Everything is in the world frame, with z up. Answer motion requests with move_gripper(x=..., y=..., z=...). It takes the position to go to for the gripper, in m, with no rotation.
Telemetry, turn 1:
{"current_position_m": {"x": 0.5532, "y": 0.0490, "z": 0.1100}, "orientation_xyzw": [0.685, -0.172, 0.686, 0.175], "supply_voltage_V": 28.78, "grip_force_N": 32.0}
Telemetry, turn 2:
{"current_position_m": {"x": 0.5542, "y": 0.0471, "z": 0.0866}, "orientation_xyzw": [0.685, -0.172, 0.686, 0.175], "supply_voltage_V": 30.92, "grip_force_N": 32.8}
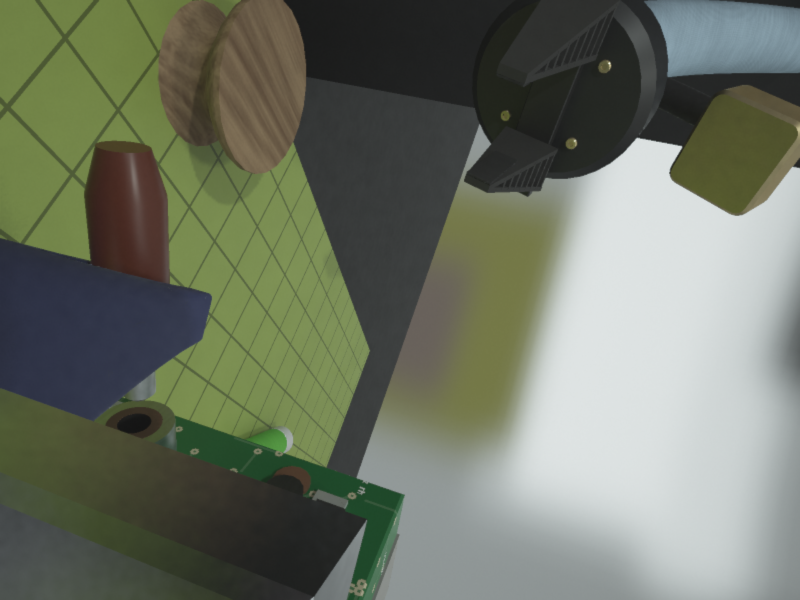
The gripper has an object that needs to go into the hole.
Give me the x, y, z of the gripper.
{"x": 0.5542, "y": 0.0471, "z": 0.0866}

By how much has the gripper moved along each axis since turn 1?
{"x": 0.0010, "y": -0.0019, "z": -0.0234}

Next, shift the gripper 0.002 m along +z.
move_gripper(x=0.5542, y=0.0471, z=0.0886)
